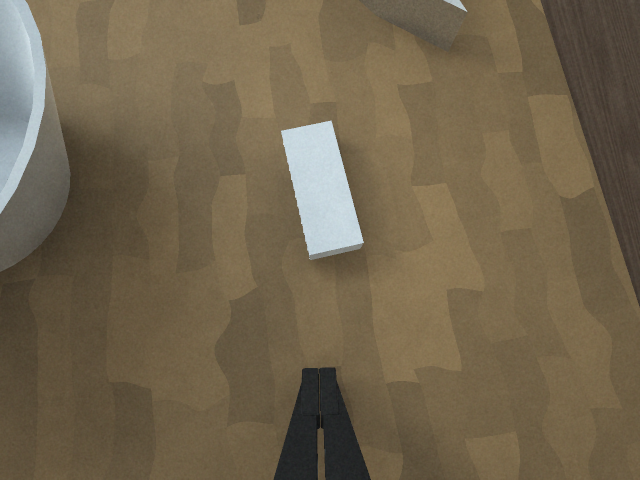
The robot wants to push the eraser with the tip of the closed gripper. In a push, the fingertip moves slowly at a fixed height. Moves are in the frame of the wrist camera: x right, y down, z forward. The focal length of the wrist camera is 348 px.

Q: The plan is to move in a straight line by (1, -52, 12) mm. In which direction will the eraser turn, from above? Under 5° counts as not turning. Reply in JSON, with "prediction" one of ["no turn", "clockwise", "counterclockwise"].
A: {"prediction": "no turn"}
